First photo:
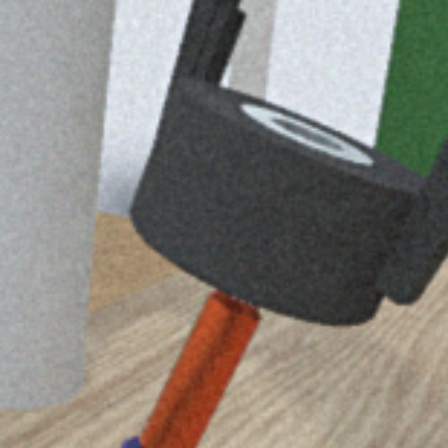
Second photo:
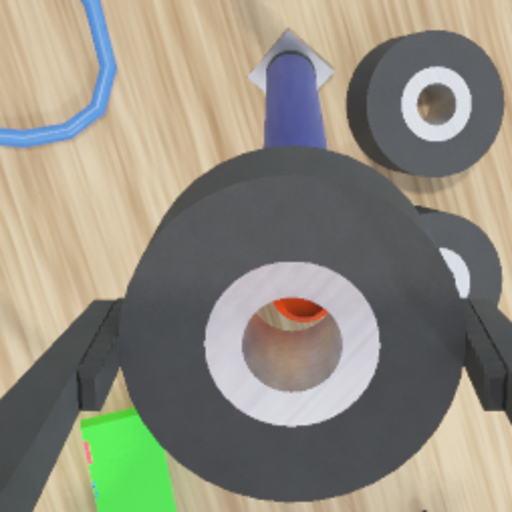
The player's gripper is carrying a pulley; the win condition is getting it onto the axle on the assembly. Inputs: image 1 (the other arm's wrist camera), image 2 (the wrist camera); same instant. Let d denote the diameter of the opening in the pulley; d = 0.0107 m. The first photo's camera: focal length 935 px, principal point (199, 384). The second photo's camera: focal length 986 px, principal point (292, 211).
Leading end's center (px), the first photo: (252, 263)
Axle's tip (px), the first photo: (239, 296)
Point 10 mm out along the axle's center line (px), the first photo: (270, 234)
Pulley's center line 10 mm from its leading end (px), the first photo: (280, 196)
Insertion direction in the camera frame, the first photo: [-0.43, 0.86, 0.29]
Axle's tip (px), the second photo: (304, 297)
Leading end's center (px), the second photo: (292, 290)
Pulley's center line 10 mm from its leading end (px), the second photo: (292, 317)
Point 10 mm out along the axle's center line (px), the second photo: (306, 333)
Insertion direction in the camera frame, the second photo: [-0.02, -0.35, 0.94]
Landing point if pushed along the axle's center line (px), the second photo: (291, 271)
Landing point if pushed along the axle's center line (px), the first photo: (234, 300)

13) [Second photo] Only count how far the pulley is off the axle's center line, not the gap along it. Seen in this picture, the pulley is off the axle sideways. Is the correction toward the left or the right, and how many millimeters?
Toward the right, 2 mm

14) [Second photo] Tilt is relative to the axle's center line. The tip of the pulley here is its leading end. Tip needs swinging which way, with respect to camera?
Toward the camera.

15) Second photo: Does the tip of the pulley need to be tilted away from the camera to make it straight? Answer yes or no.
no

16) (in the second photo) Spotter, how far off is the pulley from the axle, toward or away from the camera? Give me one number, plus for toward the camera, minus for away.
+4 mm

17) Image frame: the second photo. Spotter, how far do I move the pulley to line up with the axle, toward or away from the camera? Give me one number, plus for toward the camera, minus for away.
-4 mm

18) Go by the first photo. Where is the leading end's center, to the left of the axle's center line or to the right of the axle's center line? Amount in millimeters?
0 mm
